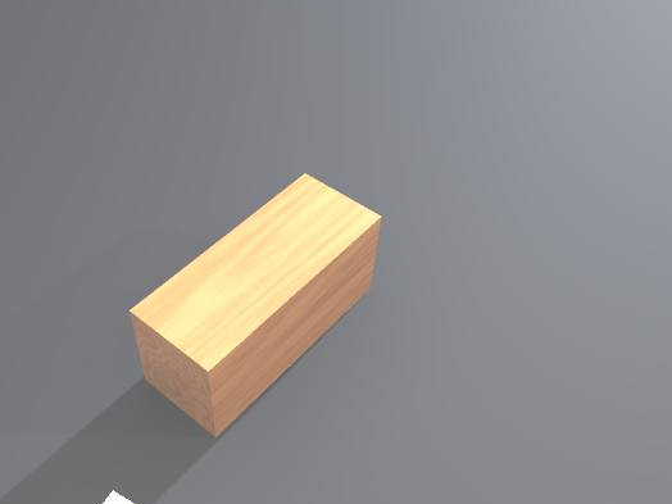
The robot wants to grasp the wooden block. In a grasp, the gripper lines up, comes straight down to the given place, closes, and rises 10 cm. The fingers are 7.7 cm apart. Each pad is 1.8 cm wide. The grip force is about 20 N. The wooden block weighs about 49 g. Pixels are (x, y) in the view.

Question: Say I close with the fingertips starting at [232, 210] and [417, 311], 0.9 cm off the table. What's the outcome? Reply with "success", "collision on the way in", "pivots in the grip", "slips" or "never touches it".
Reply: success
